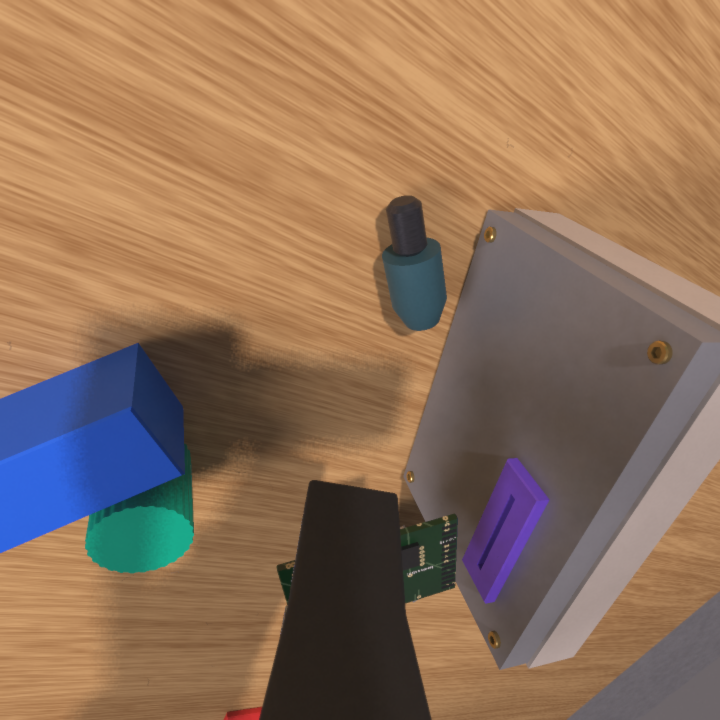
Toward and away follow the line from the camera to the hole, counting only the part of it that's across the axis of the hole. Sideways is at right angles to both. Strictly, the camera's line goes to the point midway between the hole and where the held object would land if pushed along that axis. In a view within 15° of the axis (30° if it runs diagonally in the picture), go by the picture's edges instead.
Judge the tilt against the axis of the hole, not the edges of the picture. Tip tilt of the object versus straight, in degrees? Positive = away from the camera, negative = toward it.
-14°
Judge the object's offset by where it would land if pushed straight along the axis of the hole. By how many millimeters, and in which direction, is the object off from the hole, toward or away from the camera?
4.7 mm toward the camera
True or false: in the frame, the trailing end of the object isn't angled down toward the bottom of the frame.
False
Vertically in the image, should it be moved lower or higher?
Higher
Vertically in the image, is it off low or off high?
Low
